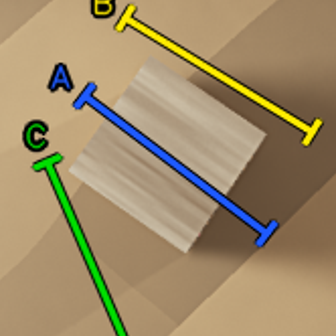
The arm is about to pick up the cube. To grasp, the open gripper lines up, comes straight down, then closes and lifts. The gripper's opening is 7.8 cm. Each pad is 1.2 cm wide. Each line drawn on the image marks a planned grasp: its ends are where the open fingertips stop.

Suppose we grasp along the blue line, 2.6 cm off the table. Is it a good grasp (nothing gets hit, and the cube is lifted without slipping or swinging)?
Yes
